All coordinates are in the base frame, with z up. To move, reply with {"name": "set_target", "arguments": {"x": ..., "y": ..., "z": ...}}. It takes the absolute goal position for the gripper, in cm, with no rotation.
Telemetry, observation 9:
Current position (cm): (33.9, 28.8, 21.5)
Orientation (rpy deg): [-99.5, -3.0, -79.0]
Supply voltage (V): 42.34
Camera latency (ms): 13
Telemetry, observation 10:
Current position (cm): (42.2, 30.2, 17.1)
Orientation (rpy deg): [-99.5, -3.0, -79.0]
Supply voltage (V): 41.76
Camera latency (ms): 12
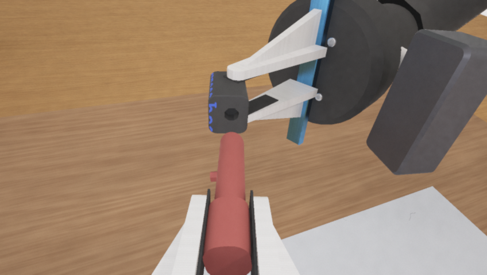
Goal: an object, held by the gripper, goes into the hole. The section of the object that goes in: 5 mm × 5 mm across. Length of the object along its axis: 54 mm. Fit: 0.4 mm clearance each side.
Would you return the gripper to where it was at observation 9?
{"name": "set_target", "arguments": {"x": 33.9, "y": 28.8, "z": 21.5}}
